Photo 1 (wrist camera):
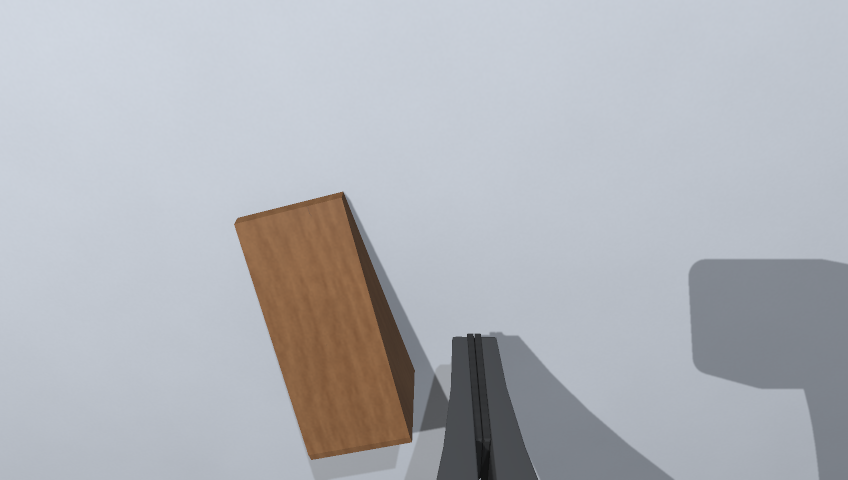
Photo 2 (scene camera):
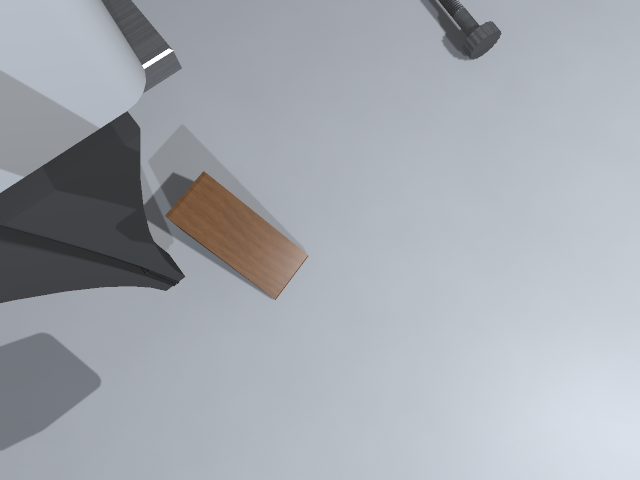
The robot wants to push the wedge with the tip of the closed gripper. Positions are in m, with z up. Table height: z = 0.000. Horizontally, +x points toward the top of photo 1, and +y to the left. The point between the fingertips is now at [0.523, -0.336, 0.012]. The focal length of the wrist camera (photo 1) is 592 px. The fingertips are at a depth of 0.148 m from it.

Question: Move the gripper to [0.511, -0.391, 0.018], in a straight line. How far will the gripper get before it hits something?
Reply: All the way

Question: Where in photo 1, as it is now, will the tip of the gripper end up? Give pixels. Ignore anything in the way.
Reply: [689, 407]

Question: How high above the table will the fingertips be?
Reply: 0.018 m

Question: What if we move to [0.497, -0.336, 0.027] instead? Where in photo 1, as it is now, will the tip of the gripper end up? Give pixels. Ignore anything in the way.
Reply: [471, 470]

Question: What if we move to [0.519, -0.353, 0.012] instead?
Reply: [539, 367]

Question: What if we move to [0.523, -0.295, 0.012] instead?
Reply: [308, 352]

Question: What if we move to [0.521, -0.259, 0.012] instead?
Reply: [170, 357]
